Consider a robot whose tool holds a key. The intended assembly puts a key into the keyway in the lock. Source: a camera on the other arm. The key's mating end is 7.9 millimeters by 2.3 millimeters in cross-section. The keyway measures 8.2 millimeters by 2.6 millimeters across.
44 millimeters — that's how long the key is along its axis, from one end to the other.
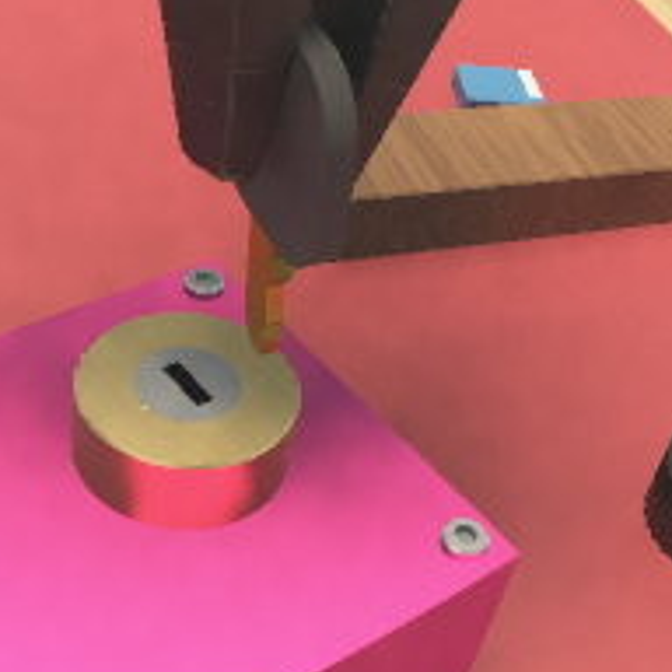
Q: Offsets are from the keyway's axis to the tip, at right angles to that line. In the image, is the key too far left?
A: No
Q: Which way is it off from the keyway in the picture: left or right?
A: Right
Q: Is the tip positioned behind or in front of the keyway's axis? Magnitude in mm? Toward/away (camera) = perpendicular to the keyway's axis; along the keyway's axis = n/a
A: 3.2 mm in front
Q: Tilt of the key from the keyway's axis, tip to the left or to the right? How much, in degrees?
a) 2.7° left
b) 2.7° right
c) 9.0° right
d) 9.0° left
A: b
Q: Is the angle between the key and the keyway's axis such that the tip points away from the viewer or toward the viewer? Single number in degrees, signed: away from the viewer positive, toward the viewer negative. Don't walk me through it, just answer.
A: 1.7
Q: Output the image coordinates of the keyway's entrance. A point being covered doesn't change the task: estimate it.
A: (187, 383)
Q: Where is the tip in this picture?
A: (264, 347)
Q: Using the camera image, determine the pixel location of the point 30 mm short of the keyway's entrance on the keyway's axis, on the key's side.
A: (207, 187)
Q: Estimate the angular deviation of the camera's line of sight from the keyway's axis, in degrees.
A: 47.0
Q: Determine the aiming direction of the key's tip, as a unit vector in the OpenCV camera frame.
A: [0.04, 0.77, 0.63]
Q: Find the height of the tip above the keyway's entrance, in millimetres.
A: 10.5
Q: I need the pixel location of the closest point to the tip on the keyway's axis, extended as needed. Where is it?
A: (194, 320)
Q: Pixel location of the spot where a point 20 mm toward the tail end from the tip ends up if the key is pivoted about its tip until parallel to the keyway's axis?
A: (284, 209)
